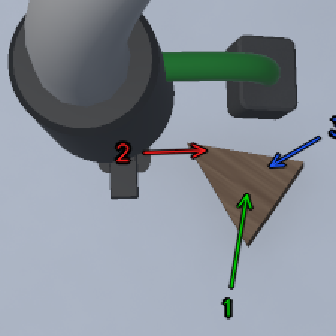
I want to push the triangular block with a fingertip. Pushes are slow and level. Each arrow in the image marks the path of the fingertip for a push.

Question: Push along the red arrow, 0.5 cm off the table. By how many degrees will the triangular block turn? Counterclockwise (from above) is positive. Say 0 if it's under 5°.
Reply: -11
